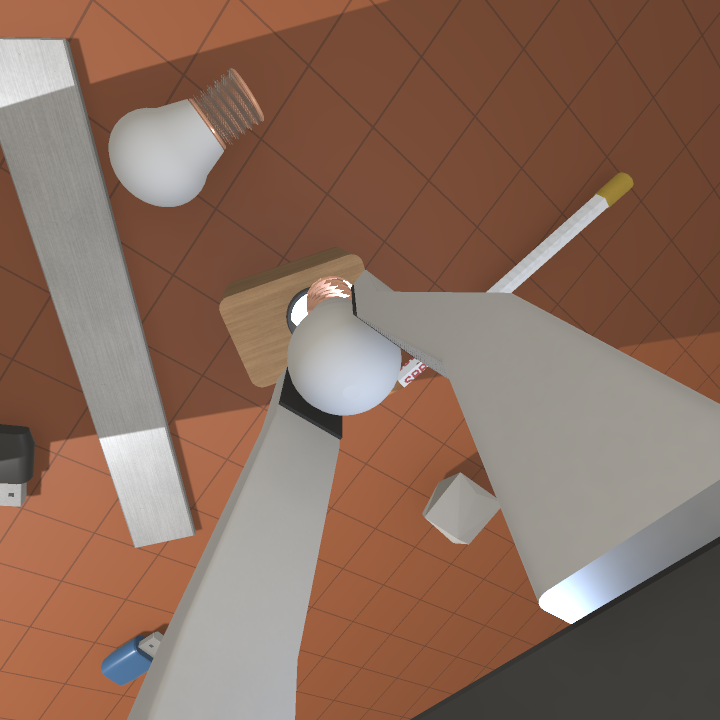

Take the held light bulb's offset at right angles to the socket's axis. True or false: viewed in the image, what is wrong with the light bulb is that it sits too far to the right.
True
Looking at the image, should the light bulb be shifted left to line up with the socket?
Yes
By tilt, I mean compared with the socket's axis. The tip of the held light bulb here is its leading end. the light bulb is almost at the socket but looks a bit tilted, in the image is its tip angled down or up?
its tip is angled up.
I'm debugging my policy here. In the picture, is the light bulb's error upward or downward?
Upward
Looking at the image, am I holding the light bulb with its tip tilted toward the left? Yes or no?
No
